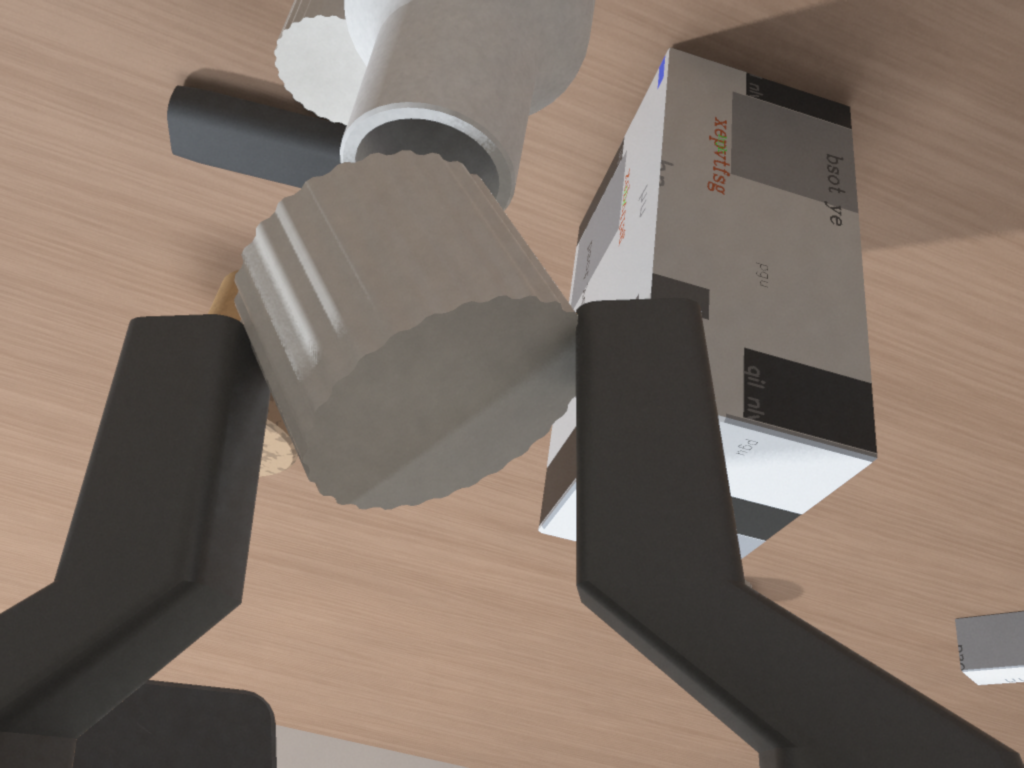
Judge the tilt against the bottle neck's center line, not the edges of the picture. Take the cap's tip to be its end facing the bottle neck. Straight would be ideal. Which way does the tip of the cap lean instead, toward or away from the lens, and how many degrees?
Away from the lens, 14°
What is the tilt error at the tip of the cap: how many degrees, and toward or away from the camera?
14° away from the camera
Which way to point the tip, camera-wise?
Toward the camera.
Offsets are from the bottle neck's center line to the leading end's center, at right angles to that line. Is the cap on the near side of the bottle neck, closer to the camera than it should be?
Yes
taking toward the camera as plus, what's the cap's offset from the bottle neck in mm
+5.8 mm
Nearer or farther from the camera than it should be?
nearer
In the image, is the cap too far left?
Yes
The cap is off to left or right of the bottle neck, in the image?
Left
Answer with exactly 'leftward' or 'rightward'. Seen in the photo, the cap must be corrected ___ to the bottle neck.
rightward
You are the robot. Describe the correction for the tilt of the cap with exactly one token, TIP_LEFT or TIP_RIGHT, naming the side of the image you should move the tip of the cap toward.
TIP_RIGHT
